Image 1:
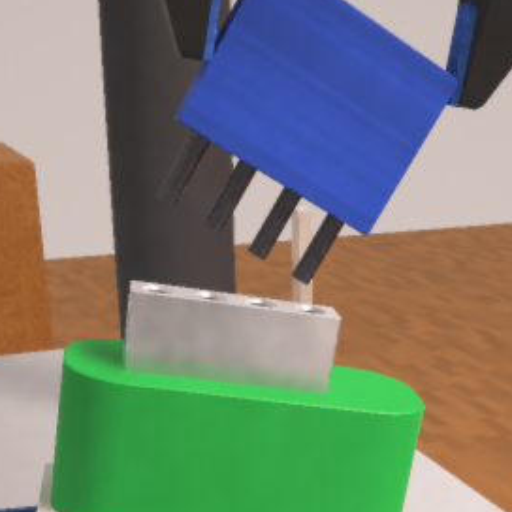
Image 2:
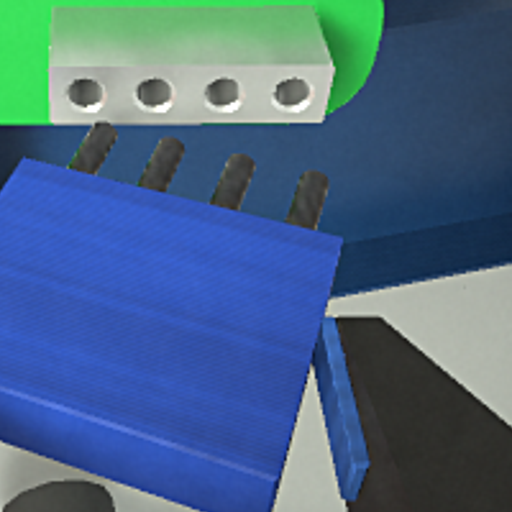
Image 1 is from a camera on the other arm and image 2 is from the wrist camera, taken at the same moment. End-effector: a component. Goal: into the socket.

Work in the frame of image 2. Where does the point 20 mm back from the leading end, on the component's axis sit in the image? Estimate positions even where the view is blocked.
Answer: [146, 287]
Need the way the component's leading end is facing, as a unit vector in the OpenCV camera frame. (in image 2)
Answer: [0.36, -0.65, 0.67]
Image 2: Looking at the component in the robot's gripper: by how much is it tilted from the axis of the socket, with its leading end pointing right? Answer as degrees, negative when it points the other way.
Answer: 21.6
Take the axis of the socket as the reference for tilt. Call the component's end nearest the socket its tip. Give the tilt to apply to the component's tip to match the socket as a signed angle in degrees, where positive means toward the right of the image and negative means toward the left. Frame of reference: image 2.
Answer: -21.6°
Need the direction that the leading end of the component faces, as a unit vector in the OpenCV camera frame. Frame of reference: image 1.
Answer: [-0.52, 0.83, 0.22]
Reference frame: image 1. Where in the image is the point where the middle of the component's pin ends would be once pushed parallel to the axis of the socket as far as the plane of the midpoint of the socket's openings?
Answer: [226, 296]
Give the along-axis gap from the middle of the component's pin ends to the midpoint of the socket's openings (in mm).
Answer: 8.5
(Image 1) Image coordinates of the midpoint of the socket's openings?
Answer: [236, 299]
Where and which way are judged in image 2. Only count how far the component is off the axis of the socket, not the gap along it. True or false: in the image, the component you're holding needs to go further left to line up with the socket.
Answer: True
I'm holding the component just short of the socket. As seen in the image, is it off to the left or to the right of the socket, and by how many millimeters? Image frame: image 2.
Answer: To the right, 1.0 mm
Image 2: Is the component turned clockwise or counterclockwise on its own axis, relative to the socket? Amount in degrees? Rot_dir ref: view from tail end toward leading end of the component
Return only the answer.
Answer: 1.6 degrees counterclockwise
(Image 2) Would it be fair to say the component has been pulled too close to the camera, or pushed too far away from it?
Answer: pushed
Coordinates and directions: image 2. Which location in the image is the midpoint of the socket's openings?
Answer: [189, 95]
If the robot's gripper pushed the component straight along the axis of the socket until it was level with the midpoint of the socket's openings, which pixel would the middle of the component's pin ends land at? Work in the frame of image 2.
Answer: [199, 107]
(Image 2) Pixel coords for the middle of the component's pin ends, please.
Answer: [206, 155]
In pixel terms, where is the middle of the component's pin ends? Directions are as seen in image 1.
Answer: [234, 242]
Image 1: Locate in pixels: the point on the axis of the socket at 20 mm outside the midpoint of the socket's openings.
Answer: [255, 168]
